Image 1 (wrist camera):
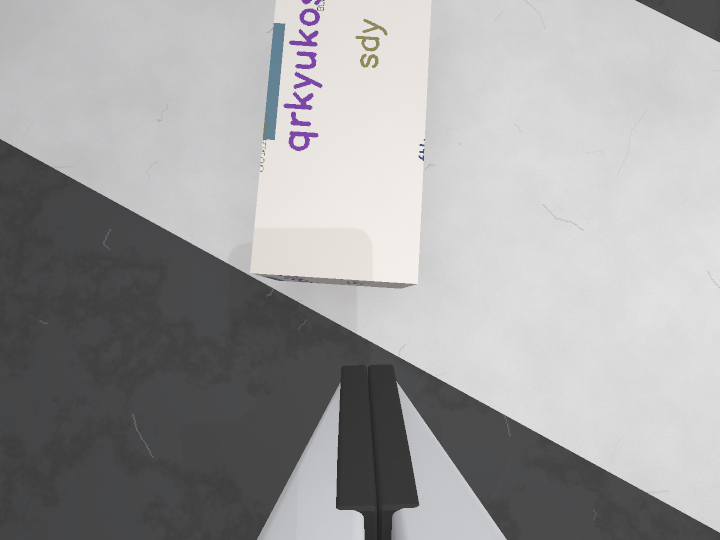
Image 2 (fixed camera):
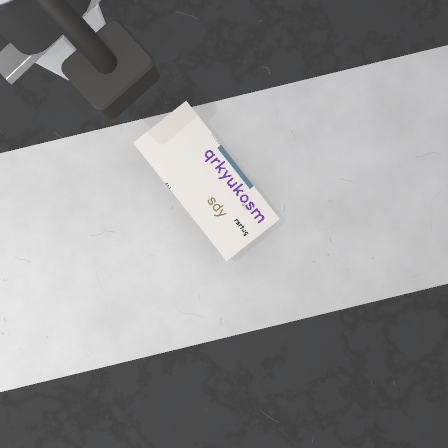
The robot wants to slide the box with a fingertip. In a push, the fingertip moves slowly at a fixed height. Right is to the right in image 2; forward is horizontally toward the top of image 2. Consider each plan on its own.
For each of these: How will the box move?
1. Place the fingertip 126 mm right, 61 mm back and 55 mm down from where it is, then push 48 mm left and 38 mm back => It slides, and turns clockwise by about 40° (seen from above).
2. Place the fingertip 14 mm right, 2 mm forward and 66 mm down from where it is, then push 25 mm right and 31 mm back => It slides along with almost no turn.
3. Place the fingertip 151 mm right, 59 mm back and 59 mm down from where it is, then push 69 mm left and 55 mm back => It slides, and turns clockwise by about 45° (seen from above).
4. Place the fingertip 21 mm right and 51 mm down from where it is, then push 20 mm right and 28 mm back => It slides along with almost no turn.
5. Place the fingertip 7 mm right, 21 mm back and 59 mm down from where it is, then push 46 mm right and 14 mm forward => It slides, and turns clockwise by about 15° (seen from above).
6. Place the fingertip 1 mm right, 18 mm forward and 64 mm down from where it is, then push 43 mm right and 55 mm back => It slides along with almost no turn.
